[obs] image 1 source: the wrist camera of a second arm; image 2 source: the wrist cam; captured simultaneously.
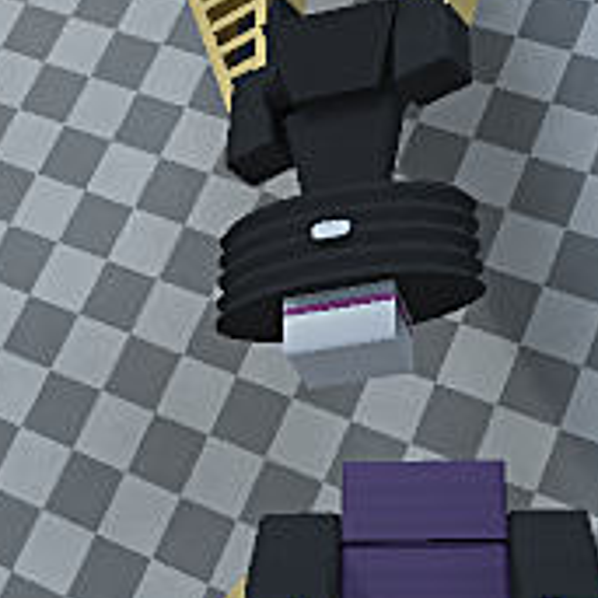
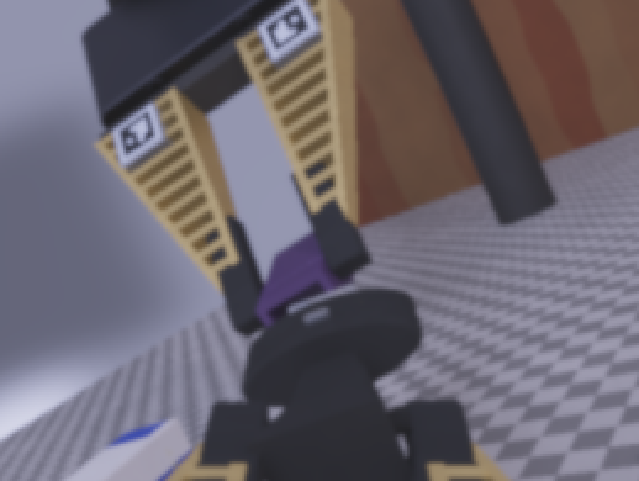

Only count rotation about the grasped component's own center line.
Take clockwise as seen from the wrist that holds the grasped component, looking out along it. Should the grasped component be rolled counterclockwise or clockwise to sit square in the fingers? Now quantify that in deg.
Clockwise, 21°

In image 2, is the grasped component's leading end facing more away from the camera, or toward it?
Away

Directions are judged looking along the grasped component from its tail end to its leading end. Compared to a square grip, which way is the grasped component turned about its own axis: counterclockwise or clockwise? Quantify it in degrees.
Counterclockwise, 21°

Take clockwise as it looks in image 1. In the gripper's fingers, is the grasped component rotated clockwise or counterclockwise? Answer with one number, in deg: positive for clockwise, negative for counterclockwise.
+21

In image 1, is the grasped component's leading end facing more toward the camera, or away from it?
Toward
